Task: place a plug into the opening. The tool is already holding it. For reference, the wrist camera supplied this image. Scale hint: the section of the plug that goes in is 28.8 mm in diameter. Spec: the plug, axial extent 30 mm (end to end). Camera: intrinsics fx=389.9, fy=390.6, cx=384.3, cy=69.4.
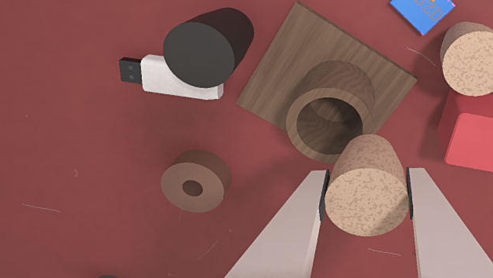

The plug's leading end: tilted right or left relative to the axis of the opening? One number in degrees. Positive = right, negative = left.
0
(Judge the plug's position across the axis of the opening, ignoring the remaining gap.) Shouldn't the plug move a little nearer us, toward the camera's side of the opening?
Yes
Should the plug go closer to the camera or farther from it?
Closer
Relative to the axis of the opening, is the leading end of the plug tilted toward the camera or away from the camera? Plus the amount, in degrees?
away, 1°
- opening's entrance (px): (329, 127)
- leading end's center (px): (369, 156)
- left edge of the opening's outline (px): (296, 122)
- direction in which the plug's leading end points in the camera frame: [-0.01, -0.37, 0.93]
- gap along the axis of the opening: 10 mm
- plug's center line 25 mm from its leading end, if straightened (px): (366, 195)
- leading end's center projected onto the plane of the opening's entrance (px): (370, 143)
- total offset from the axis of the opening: 20 mm
